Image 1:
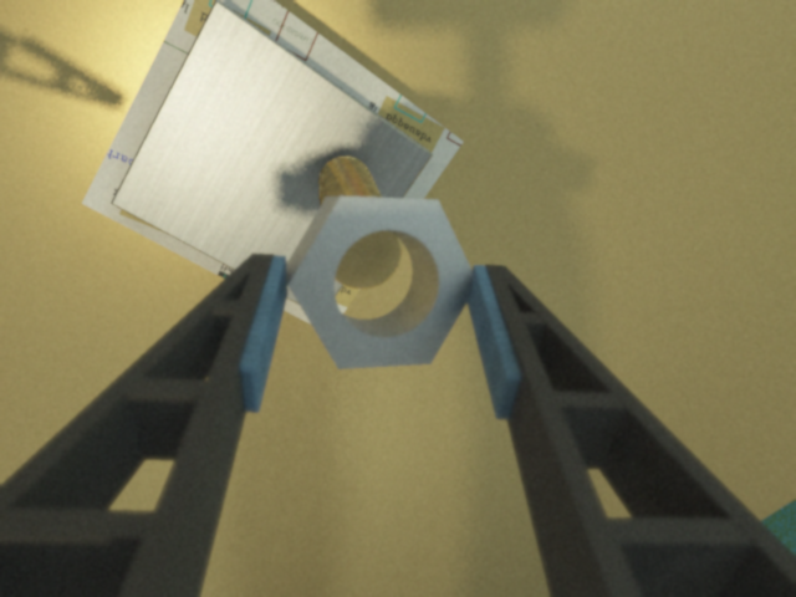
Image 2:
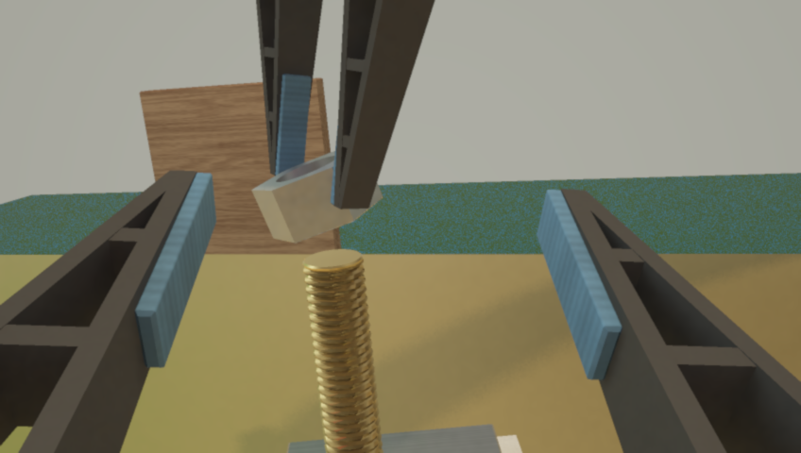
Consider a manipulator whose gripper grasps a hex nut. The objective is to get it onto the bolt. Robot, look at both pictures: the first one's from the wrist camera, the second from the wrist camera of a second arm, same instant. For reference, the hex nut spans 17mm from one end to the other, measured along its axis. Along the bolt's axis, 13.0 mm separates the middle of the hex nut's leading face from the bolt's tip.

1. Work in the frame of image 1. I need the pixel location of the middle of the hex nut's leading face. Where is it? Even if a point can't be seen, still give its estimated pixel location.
[367, 273]
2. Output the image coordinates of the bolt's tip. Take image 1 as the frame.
[362, 253]
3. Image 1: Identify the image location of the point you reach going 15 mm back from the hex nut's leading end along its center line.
[385, 283]
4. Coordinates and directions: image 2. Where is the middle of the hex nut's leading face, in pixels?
[328, 218]
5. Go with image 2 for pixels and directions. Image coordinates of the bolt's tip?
[332, 257]
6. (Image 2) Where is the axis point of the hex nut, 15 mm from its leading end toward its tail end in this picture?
[309, 174]
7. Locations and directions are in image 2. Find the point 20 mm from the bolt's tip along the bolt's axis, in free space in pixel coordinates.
[325, 196]
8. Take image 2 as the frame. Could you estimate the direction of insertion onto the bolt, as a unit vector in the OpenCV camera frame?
[0.08, 0.96, 0.26]
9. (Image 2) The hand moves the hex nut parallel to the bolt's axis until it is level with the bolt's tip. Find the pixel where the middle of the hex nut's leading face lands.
[332, 257]
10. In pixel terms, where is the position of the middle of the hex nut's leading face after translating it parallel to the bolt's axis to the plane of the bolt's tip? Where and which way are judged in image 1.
[362, 253]
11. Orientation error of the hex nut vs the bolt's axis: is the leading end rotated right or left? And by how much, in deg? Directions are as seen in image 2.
right, 16°
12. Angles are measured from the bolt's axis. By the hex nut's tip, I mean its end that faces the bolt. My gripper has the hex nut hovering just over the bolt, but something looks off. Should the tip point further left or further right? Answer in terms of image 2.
Further left.
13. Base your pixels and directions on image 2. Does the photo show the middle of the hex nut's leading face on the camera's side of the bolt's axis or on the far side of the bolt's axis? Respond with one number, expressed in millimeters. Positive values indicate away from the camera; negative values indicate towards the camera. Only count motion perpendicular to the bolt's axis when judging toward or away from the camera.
0
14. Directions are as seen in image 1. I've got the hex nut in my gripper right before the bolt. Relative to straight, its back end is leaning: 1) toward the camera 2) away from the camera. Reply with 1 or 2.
1
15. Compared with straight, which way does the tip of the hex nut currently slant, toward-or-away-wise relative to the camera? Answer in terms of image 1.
Away from the camera
